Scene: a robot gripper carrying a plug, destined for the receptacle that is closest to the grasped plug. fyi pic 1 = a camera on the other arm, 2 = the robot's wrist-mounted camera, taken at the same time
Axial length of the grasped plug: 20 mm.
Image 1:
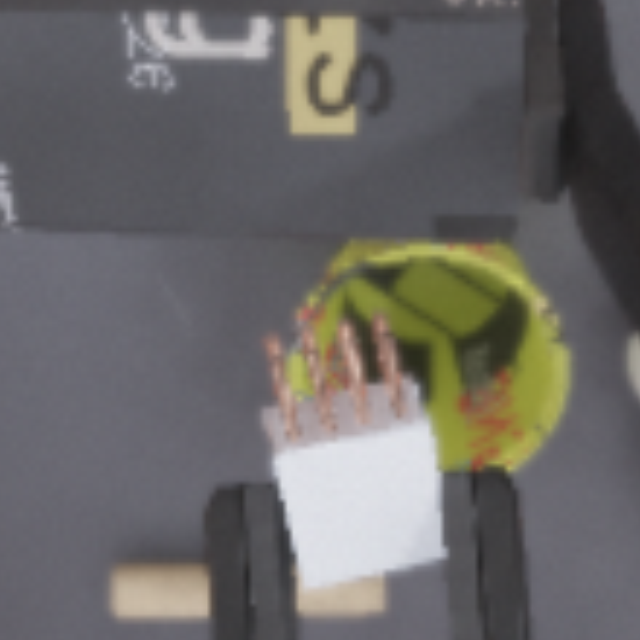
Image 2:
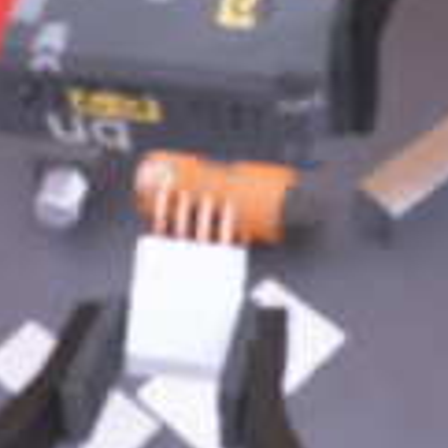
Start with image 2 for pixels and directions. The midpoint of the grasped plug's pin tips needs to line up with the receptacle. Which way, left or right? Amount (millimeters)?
right, 0.9 mm

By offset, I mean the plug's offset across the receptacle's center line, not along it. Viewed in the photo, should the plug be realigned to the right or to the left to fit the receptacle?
Right

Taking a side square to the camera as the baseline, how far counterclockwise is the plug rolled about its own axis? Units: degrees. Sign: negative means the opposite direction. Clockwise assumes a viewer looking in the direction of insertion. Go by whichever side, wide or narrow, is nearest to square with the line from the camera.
-4

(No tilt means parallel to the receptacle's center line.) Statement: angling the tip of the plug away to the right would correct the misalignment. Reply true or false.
true

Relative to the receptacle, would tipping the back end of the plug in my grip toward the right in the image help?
No

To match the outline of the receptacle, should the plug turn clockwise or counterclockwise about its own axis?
counterclockwise

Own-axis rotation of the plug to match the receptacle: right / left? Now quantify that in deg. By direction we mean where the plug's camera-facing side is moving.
left, 14 degrees
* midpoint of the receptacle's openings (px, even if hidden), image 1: [340, 200]
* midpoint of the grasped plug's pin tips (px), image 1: [328, 336]
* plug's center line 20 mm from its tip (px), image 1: [370, 545]
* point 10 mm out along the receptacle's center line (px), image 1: [343, 327]
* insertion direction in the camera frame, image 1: [0.02, -0.93, -0.37]
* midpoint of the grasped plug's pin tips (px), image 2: [195, 200]
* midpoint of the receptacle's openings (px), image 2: [226, 116]
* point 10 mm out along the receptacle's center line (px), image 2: [207, 186]
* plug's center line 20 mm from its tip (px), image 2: [179, 366]
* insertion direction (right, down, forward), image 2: [0.13, -0.87, 0.48]
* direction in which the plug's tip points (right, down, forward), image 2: [0.00, -0.90, 0.44]
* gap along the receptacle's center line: 11.4 mm
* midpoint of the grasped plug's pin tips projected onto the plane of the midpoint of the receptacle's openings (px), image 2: [217, 119]
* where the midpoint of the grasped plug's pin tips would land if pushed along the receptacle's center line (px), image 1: [324, 193]

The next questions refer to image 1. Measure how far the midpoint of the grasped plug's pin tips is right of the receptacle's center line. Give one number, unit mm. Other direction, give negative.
-1.1

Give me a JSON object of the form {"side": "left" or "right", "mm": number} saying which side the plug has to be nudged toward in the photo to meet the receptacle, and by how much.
{"side": "right", "mm": 1.1}

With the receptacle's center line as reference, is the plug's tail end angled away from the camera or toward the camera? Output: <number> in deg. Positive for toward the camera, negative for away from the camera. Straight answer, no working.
-1
